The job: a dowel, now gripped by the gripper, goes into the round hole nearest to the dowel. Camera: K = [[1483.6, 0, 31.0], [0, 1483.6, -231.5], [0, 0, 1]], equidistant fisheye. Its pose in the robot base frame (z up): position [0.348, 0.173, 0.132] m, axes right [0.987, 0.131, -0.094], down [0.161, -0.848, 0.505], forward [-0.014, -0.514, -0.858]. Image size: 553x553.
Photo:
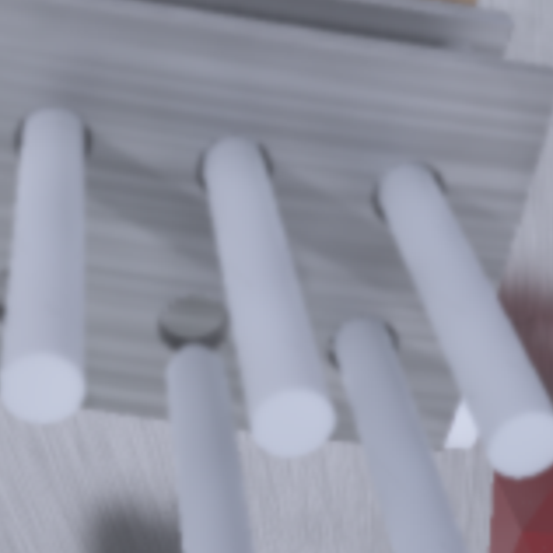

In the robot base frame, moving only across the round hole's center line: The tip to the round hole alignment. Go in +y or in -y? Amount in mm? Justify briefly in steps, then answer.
Move right ≈ 0.5 mm, along [0.95, 0.28, -0.12]
Move away from the camera ≈ -2.5 mm, along [0.31, -0.88, 0.35]
y: 0.5 × 0.28 + -2.5 × -0.88 = 2.3 mm
Answer: 2.3 mm +y

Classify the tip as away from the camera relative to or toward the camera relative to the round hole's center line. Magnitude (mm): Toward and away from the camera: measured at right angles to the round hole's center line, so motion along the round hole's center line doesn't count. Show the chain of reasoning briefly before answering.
Tip at [193, 355], round hole at [194, 326]
Gap along the axis ≈ 1.3 mm
Pushed straight in, it lands at [192, 348]
Its miss has a component of 21.5 px away from the camera
Scale that way ≈ 8.53 px/mm
Offset = 21.5 / 8.53 = 2.5 mm
Answer: 2.5 mm away

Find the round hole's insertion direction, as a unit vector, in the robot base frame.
[-0.01, -0.37, -0.93]
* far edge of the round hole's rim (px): [198, 355]
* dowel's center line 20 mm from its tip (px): [208, 473]
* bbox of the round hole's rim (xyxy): [159, 295, 230, 355]
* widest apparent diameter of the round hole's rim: 71 px
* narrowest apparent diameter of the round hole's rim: 59 px
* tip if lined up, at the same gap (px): [195, 332]
